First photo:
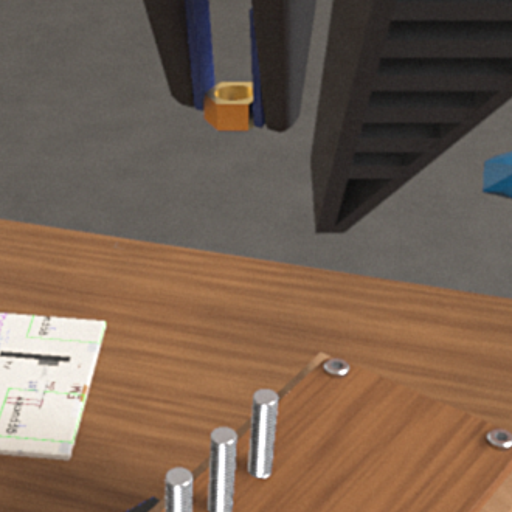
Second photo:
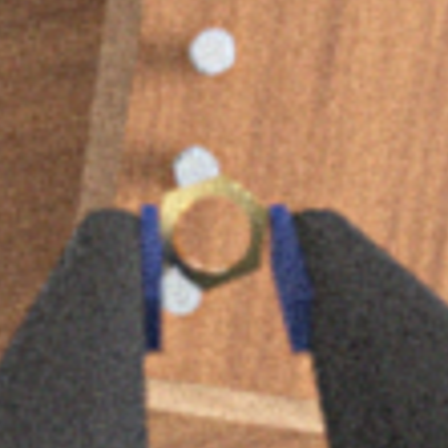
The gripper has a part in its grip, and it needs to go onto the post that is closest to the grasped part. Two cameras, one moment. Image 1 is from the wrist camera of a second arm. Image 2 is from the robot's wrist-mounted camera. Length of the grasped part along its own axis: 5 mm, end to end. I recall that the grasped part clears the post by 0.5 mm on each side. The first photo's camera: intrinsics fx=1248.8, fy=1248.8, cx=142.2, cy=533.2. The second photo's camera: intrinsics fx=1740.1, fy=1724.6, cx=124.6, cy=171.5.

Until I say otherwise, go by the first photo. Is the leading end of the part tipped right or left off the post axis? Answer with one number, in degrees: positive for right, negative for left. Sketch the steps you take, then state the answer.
Leading end at (234, 120)
10 mm back along its center line: (234, 65)
If it were straight, that would be at (237, 67)
The difference has a component of 3.1 px left
At about 5.73 px/mm, that's 3.1 / 5.73 = 0.5 mm
Its back end leans asin(0.5 / 10) = 3° that way, so its leading end points right
=> +3
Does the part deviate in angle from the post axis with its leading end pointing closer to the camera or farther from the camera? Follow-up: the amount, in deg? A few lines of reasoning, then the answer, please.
Leading end at (234, 120)
10 mm back along its center line: (234, 65)
If it were straight, that would be at (237, 67)
The difference has a component of 1.9 px farther from the camera
At about 2.6 px/mm, that's 1.9 / 2.6 = 0.7 mm
Its back end leans asin(0.7 / 10) = 4° that way, so its leading end points closer to the camera
=> 4° closer
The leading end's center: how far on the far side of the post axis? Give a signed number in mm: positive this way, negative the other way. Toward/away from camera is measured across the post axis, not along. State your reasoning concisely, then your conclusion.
Leading end at (234, 120), post at (223, 435)
Gap along the axis ≈ 77.3 mm
Pushed straight on, it lands at (219, 441)
Its miss has a component of 7.2 px closer to the camera
Scale that way ≈ 2.94 px/mm
Offset = 7.2 / 2.94 = 2.4 mm
=> -2.4
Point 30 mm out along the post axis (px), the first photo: (229, 326)
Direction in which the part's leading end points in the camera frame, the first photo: [0.06, 0.75, 0.66]
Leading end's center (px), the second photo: (214, 231)
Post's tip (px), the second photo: (196, 172)
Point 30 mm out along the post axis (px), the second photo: (201, 181)
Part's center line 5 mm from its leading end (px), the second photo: (212, 233)
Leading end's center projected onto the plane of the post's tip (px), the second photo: (198, 190)
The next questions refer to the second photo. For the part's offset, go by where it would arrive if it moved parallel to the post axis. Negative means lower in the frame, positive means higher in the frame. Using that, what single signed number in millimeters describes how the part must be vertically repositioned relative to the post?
+2.6 mm
